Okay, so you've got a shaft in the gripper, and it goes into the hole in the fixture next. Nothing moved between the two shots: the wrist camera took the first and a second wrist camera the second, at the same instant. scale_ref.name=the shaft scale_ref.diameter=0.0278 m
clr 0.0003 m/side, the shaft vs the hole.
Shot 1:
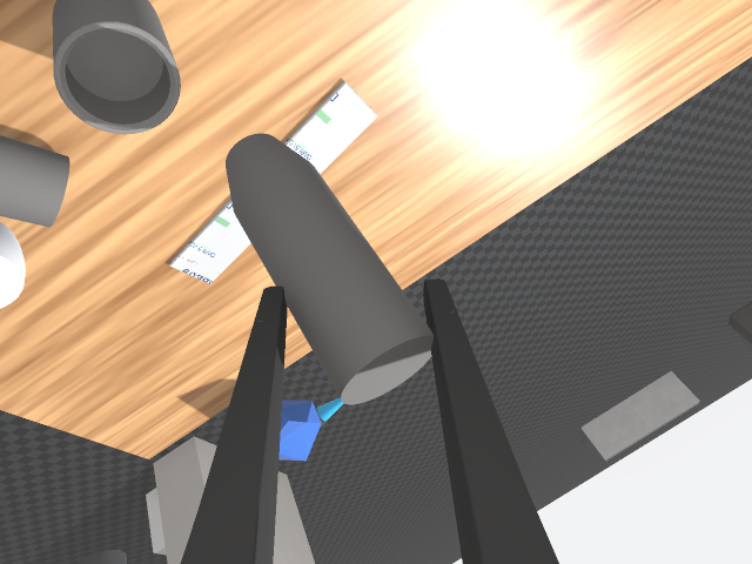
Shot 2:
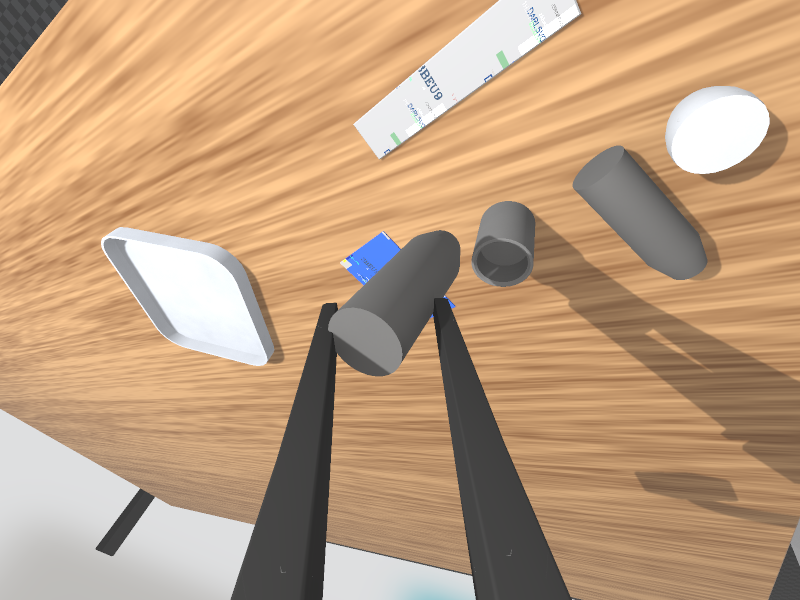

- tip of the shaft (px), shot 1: [254, 158]
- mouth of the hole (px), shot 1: [120, 82]
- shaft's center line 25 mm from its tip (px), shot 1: [288, 212]
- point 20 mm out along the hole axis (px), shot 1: [126, 113]
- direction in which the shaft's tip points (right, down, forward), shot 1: [-0.51, -0.74, 0.45]
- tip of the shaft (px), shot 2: [442, 248]
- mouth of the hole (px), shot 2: [501, 264]
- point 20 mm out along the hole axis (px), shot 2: [498, 287]
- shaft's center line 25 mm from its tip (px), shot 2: [424, 269]
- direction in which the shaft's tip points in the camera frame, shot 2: [0.40, -0.49, 0.77]
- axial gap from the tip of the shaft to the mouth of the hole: 23 mm
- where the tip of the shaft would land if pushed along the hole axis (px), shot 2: [450, 224]
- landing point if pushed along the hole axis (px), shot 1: [238, 124]
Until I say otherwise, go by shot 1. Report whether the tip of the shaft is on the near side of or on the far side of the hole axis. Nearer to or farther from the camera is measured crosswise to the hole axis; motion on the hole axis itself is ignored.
far side
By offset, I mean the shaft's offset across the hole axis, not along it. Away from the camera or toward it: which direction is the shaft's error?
Away from the camera.
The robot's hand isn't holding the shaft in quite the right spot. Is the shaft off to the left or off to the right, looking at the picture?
It's off to the right.
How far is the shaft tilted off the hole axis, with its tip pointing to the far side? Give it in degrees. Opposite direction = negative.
-11
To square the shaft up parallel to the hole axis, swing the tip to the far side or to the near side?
far side
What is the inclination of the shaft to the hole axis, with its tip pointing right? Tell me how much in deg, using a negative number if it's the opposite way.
-7
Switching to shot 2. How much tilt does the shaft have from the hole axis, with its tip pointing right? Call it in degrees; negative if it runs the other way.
8
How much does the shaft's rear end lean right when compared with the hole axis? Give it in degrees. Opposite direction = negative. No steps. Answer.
-8
